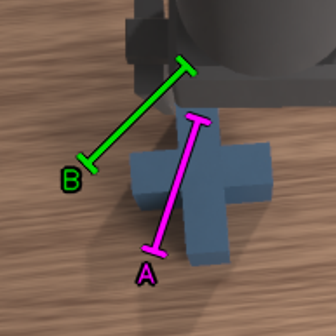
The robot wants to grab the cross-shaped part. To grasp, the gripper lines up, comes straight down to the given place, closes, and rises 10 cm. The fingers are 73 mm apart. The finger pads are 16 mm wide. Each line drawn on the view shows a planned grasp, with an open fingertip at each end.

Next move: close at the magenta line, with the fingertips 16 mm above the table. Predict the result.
A finger hits the cross-shaped part on the way in.
